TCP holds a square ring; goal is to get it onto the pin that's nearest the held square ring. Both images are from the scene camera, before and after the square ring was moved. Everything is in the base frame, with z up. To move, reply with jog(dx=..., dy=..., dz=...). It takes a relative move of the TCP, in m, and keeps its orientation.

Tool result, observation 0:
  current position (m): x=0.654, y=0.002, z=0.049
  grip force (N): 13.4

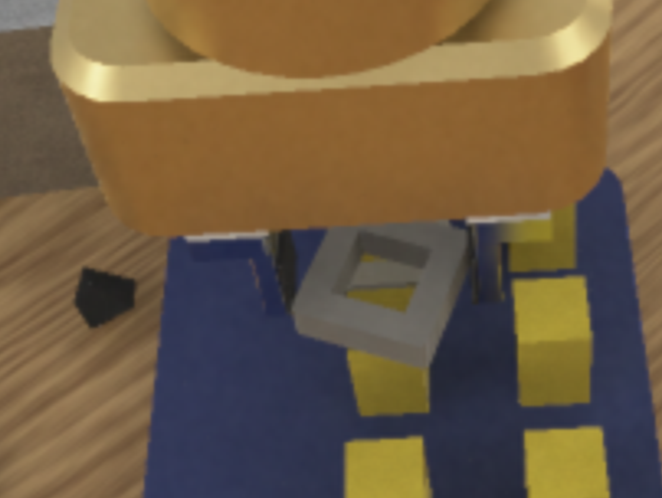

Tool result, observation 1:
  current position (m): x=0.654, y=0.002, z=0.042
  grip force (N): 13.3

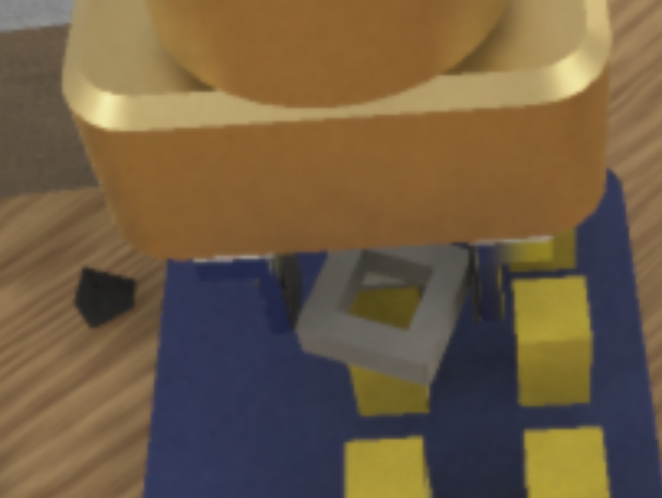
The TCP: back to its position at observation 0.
jog(dx=0.000, dy=0.000, dz=0.007)
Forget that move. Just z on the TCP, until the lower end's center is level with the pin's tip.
jog(dx=0.000, dy=0.000, dz=-0.002)
